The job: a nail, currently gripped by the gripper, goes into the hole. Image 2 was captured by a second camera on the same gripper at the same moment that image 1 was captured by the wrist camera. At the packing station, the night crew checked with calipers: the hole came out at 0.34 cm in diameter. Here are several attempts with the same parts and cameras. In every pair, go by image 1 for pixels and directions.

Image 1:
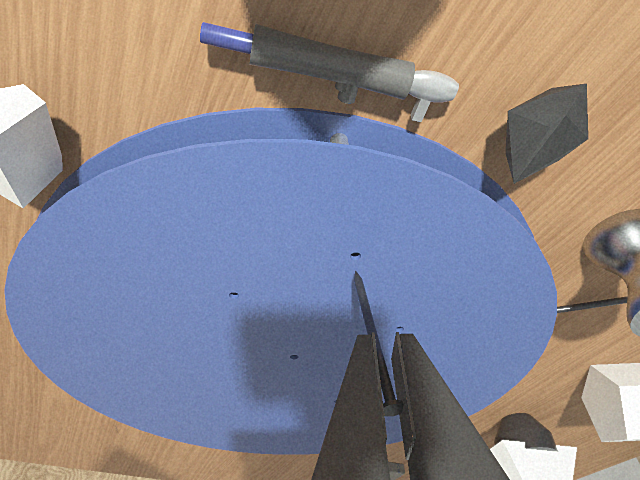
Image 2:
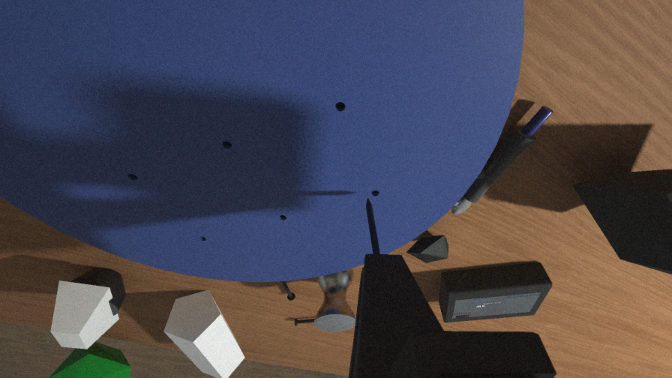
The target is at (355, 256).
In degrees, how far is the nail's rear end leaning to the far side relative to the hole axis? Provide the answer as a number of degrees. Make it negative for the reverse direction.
-2.5
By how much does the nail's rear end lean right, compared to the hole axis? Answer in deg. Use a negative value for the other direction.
7.0
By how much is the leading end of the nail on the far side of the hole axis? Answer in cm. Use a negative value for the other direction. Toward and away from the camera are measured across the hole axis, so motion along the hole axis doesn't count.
0.33
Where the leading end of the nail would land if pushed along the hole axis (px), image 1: (354, 263)
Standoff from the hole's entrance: 0.29 cm

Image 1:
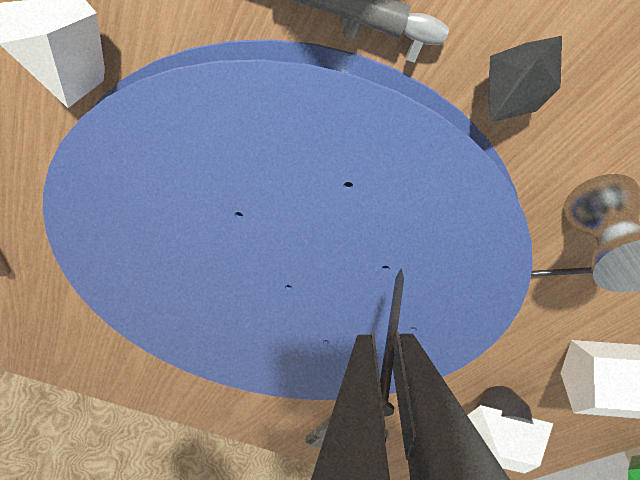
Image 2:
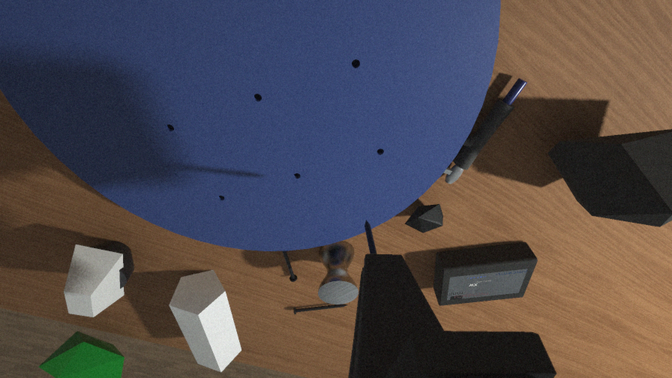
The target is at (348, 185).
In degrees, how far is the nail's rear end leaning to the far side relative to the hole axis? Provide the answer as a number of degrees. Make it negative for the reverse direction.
-0.9
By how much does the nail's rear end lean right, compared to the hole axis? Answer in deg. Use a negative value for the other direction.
-7.6
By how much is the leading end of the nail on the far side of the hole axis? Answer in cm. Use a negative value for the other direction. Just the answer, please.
0.87
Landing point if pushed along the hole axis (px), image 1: (398, 206)
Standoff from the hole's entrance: 2.91 cm

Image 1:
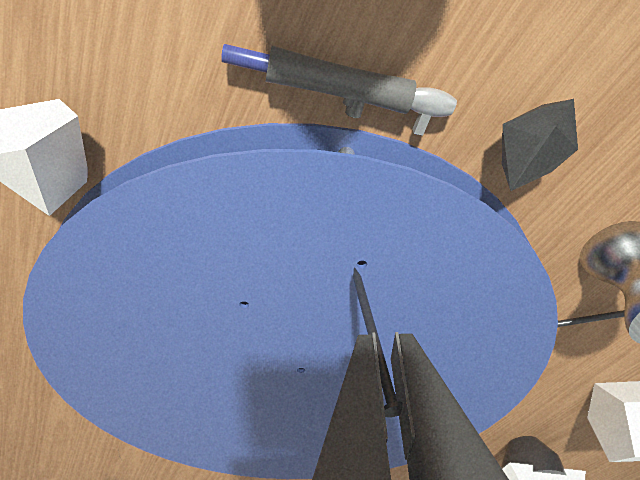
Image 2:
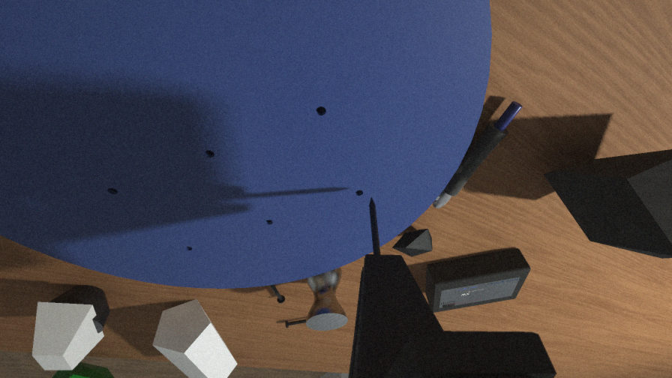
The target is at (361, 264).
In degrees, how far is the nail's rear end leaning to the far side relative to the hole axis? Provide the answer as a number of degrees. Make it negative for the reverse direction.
5.4
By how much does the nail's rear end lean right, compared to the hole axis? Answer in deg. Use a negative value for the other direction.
7.1
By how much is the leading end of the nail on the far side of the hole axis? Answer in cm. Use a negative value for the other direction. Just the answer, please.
-0.42
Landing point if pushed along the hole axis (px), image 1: (353, 255)
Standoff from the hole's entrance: 0.55 cm

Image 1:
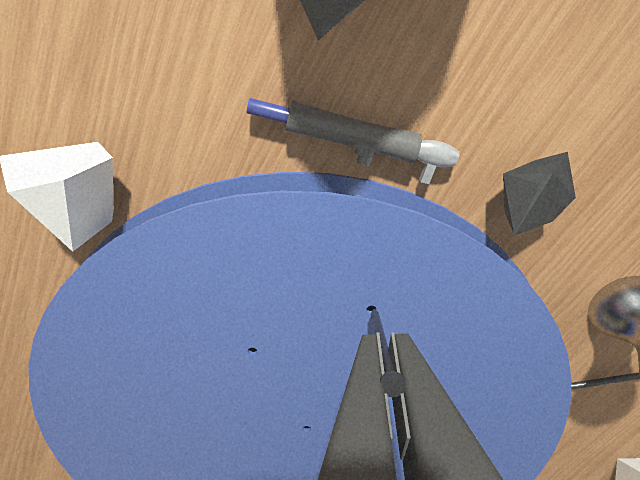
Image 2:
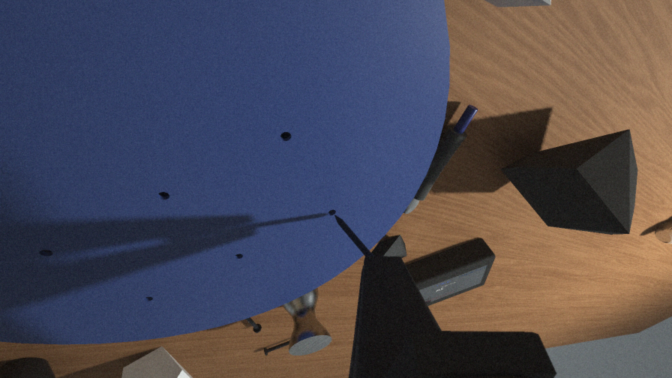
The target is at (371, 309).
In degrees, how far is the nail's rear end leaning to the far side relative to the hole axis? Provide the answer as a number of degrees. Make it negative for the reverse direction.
-16.6
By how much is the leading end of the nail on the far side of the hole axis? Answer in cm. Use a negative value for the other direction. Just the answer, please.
-0.08
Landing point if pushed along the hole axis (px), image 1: (373, 307)
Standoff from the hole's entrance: 0.12 cm

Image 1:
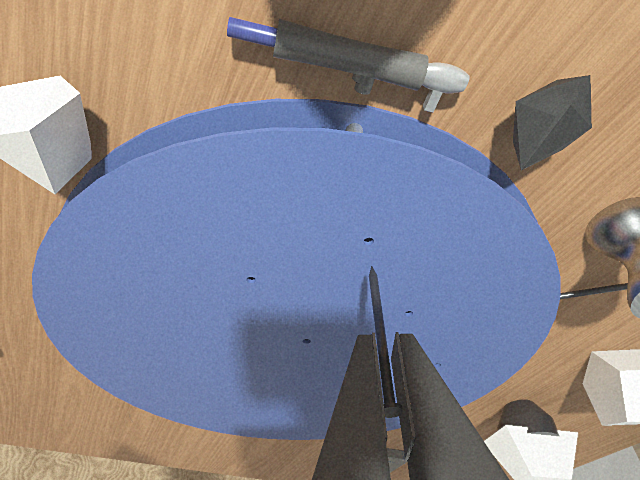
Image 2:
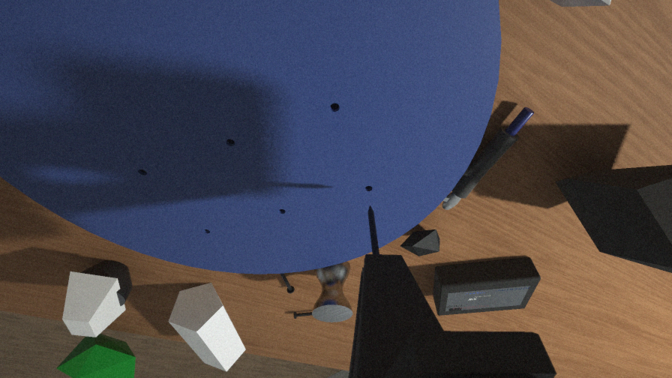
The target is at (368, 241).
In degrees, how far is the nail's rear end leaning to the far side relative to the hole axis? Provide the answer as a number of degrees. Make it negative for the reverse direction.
-0.2
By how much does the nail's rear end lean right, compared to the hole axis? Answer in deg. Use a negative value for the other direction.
0.1
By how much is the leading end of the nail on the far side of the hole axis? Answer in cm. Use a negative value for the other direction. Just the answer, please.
0.03
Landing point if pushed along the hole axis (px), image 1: (368, 242)
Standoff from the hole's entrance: 1.02 cm

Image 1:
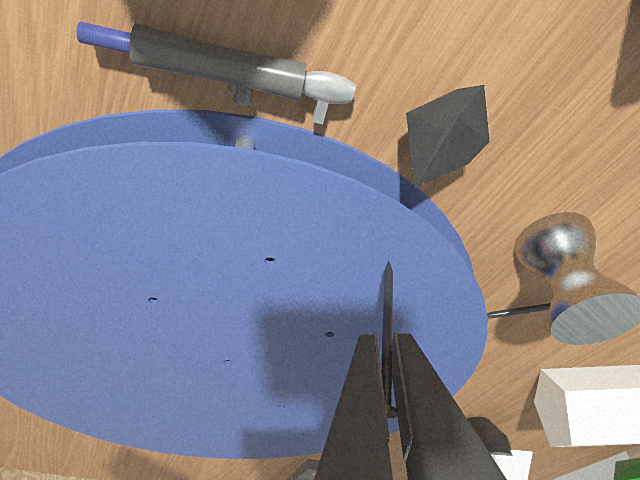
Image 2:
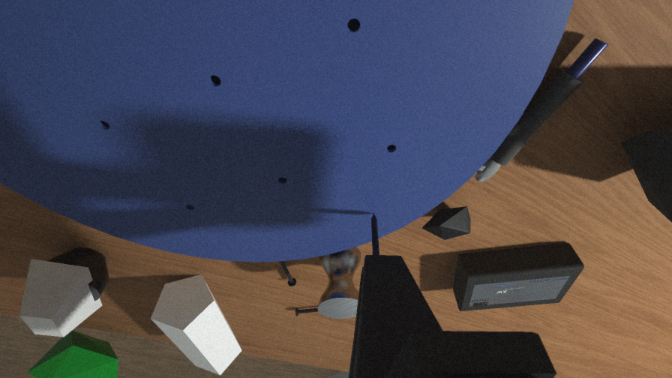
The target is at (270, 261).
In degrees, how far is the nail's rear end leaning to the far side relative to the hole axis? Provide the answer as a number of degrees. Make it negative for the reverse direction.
4.6
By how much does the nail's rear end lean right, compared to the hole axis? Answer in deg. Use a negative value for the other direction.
-7.7
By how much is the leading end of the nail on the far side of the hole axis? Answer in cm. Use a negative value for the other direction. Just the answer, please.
0.19
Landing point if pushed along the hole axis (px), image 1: (388, 260)
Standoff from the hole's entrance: 0.02 cm
